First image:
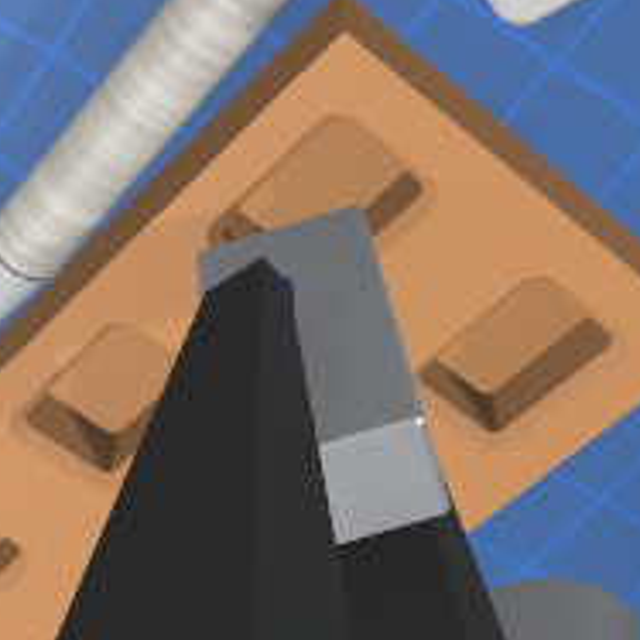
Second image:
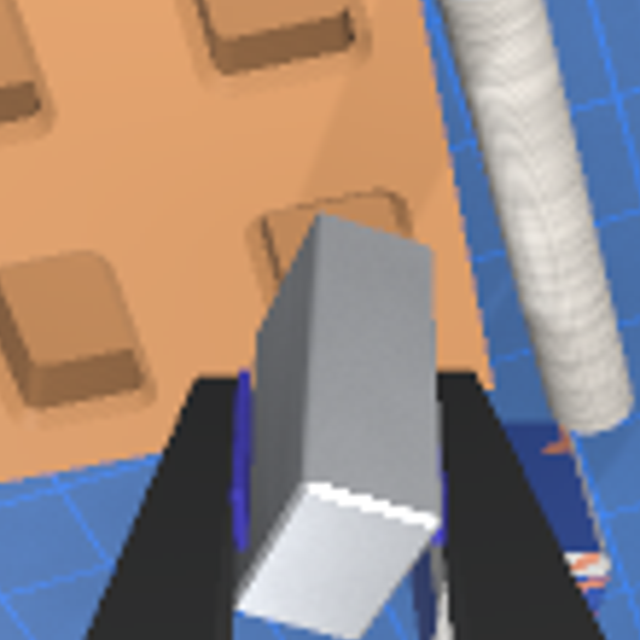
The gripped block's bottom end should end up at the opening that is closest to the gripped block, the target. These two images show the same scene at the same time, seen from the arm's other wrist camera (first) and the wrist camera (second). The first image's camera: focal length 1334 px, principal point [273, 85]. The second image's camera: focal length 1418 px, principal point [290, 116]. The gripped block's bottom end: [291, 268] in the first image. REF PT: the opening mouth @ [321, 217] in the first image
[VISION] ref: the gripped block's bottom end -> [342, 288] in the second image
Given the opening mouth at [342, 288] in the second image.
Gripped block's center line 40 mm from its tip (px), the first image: [336, 492]
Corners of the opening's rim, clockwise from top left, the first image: [214, 238], [337, 121], [429, 196], [306, 306]
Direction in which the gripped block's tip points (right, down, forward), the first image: [-0.11, -0.48, 0.87]
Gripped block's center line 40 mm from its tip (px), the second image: [332, 563]
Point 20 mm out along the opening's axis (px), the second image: [355, 395]
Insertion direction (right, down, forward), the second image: [-0.05, -0.54, 0.84]
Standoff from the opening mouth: 6.7 mm
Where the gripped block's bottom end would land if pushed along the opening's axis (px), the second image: [338, 255]
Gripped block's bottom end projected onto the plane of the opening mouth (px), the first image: [292, 240]
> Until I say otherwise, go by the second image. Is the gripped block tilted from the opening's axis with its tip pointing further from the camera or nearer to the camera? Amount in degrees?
Nearer, 4.1°
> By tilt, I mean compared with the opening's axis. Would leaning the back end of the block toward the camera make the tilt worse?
No
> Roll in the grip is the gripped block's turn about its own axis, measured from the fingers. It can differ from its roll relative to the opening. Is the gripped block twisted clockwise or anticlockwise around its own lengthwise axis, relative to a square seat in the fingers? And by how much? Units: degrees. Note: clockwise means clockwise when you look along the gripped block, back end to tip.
Clockwise, 22.2°
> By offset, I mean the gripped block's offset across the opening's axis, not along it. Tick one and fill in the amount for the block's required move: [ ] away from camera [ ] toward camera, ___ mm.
Away from camera, 5.4 mm
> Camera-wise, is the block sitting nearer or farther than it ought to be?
nearer
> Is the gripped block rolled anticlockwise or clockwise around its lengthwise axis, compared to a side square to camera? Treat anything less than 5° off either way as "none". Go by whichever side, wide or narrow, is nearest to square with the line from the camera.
Clockwise
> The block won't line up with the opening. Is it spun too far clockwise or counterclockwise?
It's spun 32.4° too far clockwise.
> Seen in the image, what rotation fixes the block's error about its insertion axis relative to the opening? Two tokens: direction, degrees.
anticlockwise 32.4
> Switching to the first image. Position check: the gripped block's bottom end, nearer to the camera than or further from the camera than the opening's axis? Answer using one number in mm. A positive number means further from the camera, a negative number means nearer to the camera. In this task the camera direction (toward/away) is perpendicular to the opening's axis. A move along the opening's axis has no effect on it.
3.7
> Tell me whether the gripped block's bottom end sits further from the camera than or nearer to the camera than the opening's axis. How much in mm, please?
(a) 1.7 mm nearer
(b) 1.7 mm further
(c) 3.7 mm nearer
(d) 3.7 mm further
d
